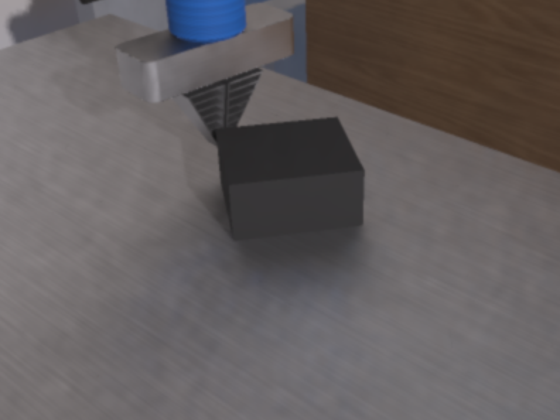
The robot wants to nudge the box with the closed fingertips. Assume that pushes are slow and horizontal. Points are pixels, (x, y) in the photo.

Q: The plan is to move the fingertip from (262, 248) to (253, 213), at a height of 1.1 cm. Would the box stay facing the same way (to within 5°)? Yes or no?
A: No
